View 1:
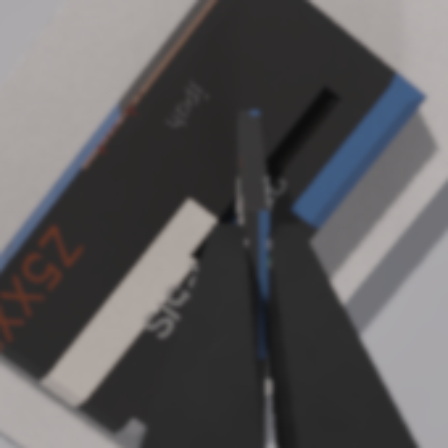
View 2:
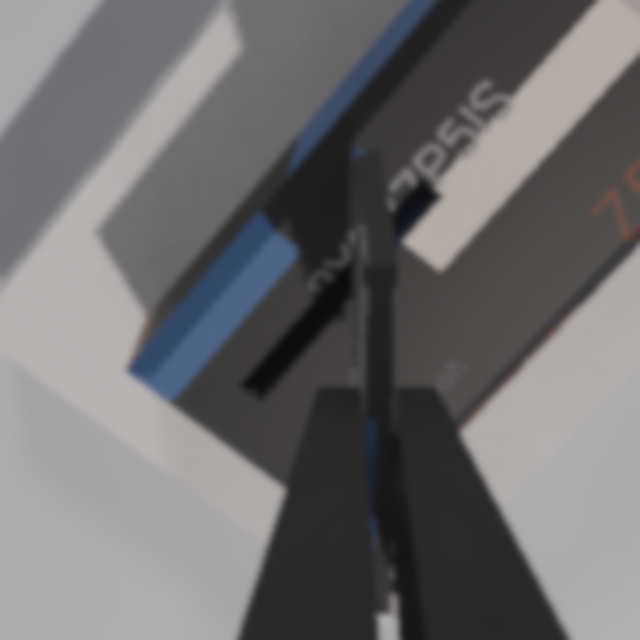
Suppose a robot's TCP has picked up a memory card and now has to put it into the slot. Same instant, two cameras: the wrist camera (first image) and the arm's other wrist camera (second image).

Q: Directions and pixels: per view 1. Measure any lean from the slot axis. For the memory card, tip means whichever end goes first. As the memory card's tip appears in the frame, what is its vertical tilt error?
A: Tip tilted up
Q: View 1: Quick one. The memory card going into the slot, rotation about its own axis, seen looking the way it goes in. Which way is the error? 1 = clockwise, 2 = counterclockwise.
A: 2
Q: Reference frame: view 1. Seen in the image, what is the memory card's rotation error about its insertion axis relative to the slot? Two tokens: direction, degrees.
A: anticlockwise 39
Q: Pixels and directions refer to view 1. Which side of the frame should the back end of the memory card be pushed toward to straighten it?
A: Right
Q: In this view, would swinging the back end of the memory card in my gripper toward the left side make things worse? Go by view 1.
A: Yes
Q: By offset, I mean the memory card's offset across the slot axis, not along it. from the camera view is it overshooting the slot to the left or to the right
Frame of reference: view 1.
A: to the left
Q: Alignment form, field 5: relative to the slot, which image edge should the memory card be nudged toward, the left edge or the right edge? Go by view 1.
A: Right edge
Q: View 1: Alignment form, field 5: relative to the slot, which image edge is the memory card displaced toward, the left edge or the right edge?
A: Left edge
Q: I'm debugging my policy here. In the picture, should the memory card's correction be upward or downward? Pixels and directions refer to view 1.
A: Upward
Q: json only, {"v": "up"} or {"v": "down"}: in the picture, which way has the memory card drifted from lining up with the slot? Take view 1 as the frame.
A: {"v": "down"}
